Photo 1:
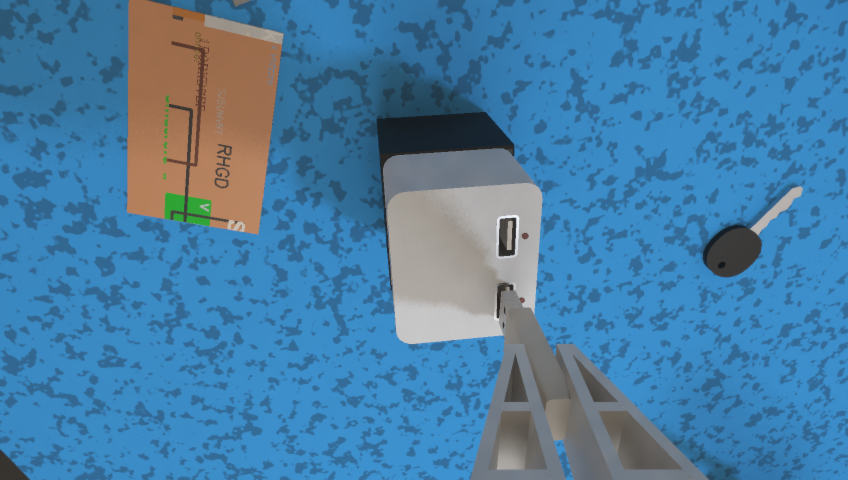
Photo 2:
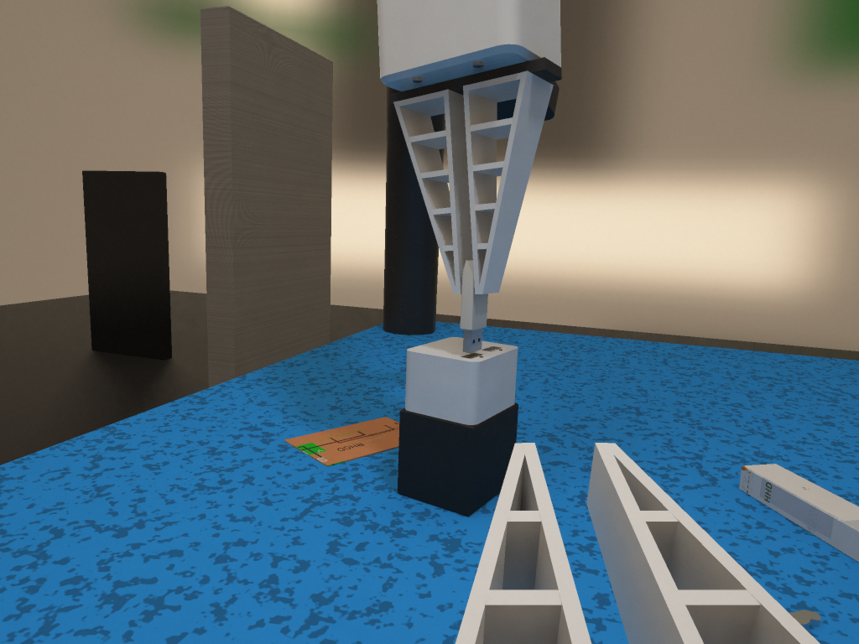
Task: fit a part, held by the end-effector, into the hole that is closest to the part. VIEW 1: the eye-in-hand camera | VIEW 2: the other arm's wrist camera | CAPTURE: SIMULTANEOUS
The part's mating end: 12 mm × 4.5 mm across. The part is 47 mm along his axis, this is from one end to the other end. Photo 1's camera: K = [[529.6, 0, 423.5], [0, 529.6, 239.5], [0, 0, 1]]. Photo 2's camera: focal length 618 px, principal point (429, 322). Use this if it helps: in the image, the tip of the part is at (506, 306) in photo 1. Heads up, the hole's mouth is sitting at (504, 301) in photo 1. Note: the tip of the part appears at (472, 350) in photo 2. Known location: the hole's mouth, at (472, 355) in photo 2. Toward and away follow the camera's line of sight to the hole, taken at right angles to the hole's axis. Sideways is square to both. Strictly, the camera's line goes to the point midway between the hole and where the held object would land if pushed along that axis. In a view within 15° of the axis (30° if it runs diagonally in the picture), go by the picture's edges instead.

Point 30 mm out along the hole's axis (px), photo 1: (532, 364)
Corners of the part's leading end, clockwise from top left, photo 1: (501, 290), (515, 289), (512, 322), (498, 323)
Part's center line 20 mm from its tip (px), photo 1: (524, 347)
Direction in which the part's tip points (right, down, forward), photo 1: [-0.11, -0.45, 0.89]
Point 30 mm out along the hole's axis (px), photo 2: (474, 298)
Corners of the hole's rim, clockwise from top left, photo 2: (461, 357), (473, 353), (482, 354), (470, 358)
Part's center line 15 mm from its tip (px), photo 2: (473, 322)
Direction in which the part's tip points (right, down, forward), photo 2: [-0.04, 0.99, 0.16]
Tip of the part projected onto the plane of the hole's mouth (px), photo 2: (471, 355)
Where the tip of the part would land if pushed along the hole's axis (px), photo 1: (504, 302)
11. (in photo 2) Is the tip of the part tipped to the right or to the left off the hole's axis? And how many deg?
0.0°
